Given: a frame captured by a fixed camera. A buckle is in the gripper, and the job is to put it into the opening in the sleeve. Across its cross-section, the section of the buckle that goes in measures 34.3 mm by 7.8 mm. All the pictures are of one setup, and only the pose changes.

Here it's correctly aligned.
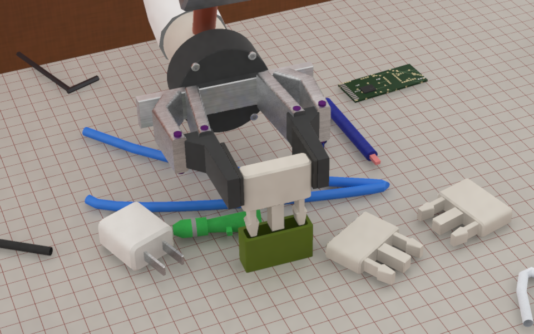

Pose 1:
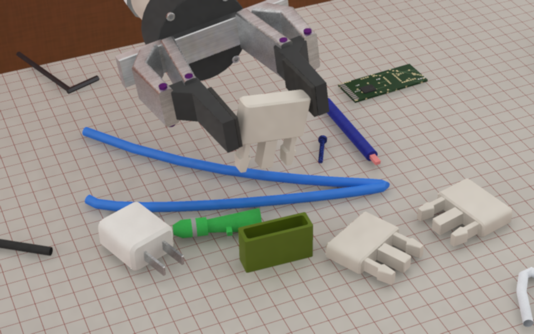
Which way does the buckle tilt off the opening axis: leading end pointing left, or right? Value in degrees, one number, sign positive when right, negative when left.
-9.9
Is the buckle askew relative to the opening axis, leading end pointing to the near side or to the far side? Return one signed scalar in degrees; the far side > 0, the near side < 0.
-3.7
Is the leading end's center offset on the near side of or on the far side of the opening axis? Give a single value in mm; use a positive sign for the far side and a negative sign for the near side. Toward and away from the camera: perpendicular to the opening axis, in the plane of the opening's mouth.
+12
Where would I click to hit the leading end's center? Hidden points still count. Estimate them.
[263, 164]
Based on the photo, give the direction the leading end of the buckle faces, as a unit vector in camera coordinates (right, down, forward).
[-0.15, 0.83, 0.54]

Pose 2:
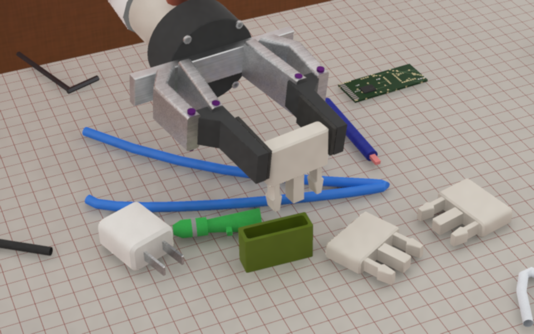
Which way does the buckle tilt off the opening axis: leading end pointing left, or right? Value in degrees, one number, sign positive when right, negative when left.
-0.3
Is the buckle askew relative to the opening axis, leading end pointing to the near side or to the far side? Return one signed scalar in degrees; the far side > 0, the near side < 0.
-0.4
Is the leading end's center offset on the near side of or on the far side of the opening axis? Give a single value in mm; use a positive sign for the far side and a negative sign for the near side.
+13
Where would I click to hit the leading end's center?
[294, 198]
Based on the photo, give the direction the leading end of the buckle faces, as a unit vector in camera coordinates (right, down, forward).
[0.01, 0.80, 0.60]

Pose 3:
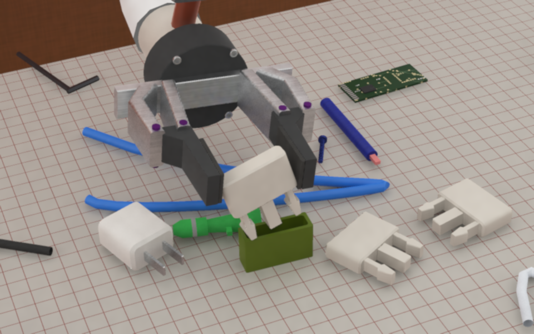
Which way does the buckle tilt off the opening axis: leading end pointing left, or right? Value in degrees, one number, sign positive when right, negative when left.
+16.3
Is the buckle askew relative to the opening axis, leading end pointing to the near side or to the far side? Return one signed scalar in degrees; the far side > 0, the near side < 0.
+1.7
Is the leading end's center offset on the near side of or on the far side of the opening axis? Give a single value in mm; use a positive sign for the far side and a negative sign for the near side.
-2
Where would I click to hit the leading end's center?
[273, 223]
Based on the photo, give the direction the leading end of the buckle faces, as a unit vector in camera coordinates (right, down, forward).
[0.30, 0.74, 0.60]

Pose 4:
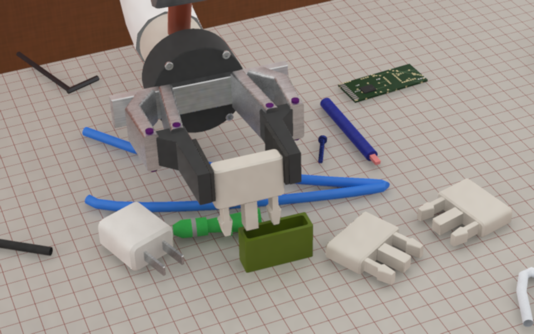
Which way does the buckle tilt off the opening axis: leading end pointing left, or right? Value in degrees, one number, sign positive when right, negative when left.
+1.7
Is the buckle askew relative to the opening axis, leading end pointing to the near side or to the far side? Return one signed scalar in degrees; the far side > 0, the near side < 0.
-5.4
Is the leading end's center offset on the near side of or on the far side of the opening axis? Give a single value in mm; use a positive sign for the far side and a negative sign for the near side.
-3
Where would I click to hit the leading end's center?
[250, 226]
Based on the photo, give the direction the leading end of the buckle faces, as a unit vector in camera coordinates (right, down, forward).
[0.05, 0.85, 0.53]

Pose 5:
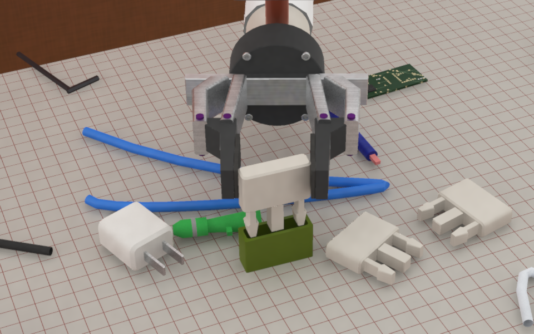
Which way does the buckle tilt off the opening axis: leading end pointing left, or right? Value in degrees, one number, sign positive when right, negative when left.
-0.1
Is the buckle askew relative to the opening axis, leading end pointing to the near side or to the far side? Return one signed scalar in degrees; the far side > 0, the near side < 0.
+0.3
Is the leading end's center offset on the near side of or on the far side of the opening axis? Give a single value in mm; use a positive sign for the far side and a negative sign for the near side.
0
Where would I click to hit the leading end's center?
[275, 226]
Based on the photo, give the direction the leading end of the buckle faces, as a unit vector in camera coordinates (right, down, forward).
[0.01, 0.79, 0.61]

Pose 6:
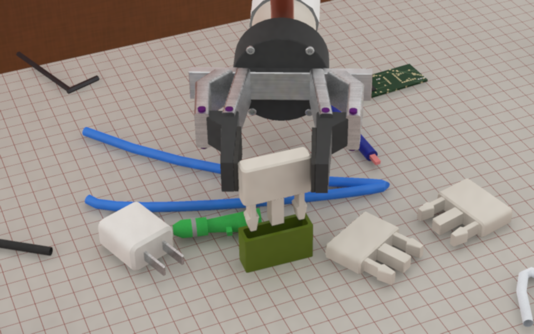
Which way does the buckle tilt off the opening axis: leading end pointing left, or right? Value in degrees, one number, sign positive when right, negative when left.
0.0
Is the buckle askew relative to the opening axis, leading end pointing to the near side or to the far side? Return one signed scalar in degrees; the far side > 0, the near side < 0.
-0.1
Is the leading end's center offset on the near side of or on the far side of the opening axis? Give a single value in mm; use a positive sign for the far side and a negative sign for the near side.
0
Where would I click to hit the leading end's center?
[275, 220]
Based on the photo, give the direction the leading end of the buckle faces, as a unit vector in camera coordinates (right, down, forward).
[0.02, 0.80, 0.60]
